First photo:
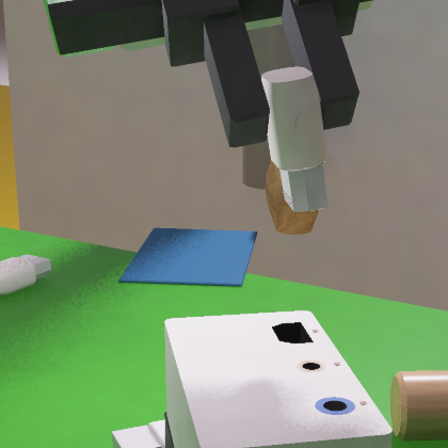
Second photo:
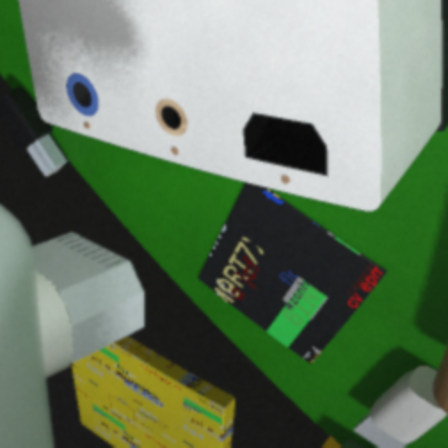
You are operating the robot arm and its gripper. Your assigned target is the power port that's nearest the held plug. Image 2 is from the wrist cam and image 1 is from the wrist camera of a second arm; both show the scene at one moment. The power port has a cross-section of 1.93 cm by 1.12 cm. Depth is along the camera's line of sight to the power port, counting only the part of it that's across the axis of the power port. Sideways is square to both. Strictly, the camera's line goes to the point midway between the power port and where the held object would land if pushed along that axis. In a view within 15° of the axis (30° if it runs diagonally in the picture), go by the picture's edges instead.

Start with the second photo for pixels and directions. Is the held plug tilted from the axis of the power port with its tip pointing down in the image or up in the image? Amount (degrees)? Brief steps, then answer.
Tip at [102, 274]
10 mm back along its center line: [50, 296]
If it were straight, that would be at [54, 307]
The difference has a component of 11.5 px up in the image
At about 6.76 px/mm, that's 11.5 / 6.76 = 1.7 mm
Its tail end leans asin(1.7 / 10) = 10° that way, so its tip points down in the image
Final answer: down, 10 degrees
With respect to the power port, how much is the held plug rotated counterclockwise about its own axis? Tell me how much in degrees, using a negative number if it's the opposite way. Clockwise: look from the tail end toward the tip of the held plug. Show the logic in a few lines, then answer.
Across its tip, its midline runs from [100, 245] to [103, 302]
Matched to the power port, that would run from [101, 245] to [103, 302]
So it's rolled about 0°
Final answer: 0
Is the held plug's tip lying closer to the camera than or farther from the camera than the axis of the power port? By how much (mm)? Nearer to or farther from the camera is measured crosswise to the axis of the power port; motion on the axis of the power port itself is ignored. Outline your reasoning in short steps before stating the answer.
The second photo: tip at [102, 274], power port at [283, 142]
The first photo: tip at [304, 202], power port at [291, 333]
Let g be the gap along the axis, d the offset away from the second photo's camera, and s the offset downward in the second photo
s ≈ -1.4 mm
In the second photo it looks 34.8 mm out along the axis: 0.67 g + 0.75 d + 0.01 s = 34.8
In the first photo it looks 42.0 mm out along the axis: 0.93 g - 0.2 d + 0.31 s = 42.0
Solving: g = 46.6 mm, d = 4.7 mm
Final answer: farther, 4.7 mm
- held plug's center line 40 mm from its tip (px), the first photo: [287, 79]
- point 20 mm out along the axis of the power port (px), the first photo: [292, 277]
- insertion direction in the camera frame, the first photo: [-0.03, 0.94, 0.33]
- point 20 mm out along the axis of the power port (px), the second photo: [225, 191]
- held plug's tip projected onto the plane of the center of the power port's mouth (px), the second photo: [265, 149]
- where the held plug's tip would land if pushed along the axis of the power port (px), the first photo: [301, 337]
